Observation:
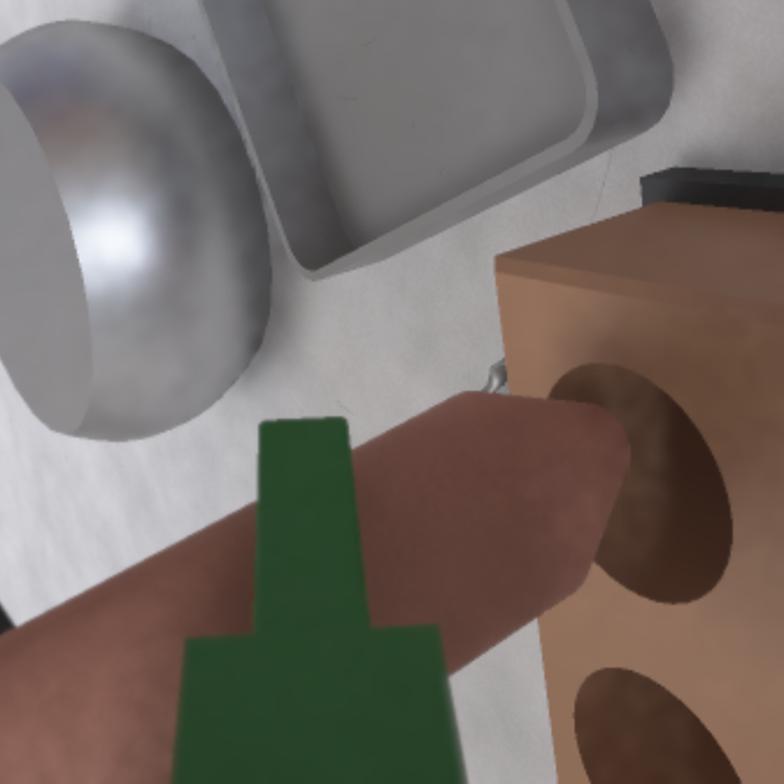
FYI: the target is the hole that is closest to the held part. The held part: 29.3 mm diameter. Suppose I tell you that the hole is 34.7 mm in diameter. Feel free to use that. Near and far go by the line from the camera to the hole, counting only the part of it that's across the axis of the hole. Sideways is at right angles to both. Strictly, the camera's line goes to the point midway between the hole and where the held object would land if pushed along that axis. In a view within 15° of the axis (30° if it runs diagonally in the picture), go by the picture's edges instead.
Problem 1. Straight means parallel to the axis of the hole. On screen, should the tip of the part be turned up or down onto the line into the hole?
down
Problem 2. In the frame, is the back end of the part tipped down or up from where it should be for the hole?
down
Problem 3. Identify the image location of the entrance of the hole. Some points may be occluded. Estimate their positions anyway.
(628, 483)
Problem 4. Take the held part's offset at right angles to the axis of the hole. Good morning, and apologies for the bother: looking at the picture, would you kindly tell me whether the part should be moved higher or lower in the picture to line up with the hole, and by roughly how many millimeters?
Lower, by 7.0 mm
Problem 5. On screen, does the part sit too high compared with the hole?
Yes
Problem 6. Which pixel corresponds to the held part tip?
(603, 437)
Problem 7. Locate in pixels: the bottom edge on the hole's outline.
(691, 602)
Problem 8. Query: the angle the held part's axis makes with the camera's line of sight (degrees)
55°
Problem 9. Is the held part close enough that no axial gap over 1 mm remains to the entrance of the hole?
yes
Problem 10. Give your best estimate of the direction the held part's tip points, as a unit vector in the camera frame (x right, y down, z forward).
[0.81, -0.33, 0.48]
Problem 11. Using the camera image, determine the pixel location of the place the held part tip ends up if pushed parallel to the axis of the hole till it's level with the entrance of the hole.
(606, 435)
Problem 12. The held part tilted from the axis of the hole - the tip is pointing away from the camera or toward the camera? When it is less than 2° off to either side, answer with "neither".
toward
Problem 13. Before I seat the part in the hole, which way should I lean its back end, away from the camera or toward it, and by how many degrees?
Toward the camera, by 4 degrees.
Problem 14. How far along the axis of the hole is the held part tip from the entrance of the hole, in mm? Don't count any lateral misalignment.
0.7 mm
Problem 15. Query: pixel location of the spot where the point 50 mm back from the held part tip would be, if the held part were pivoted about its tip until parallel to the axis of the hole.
(303, 577)
